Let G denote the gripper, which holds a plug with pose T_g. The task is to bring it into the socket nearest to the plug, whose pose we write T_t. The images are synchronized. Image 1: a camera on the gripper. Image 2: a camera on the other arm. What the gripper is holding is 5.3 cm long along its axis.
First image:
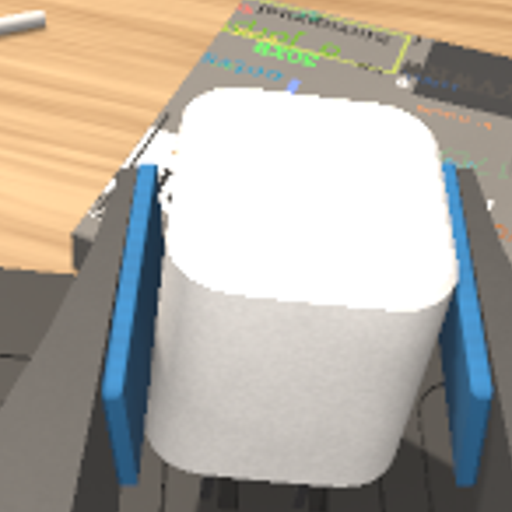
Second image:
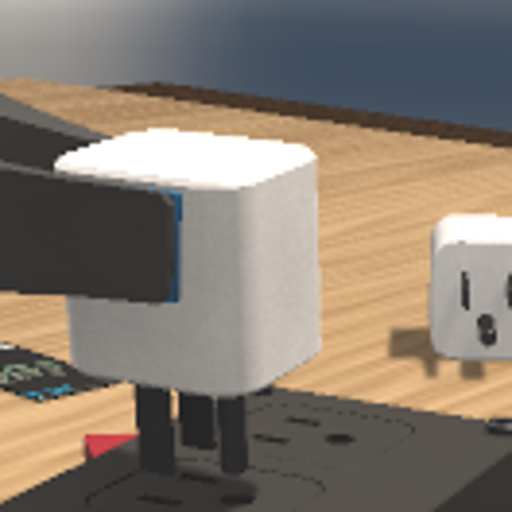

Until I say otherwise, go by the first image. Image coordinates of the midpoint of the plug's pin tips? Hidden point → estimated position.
(252, 458)
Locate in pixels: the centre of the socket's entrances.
(273, 462)
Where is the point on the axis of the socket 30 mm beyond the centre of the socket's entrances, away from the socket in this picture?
(291, 329)
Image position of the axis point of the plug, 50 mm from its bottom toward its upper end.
(309, 204)
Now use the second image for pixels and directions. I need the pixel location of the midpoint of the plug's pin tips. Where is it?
(204, 465)
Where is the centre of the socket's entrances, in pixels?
(206, 494)
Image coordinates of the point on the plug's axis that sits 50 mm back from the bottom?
(188, 174)
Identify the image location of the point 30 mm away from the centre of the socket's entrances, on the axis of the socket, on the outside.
(203, 321)
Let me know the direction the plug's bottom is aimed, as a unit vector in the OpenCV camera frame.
[-0.02, 0.91, 0.41]
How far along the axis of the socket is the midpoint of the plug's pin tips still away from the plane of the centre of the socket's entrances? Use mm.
3.9 mm
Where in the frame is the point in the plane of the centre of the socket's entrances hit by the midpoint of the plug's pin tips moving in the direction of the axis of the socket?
(205, 486)
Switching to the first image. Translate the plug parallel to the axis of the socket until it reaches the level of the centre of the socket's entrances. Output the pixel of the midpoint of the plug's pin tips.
(251, 473)
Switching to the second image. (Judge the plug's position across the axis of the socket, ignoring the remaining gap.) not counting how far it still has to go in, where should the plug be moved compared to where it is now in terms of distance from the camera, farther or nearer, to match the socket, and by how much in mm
nearer, 3.9 mm
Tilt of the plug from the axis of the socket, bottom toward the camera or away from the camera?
Away
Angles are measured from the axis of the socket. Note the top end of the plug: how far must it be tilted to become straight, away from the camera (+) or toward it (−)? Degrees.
3°
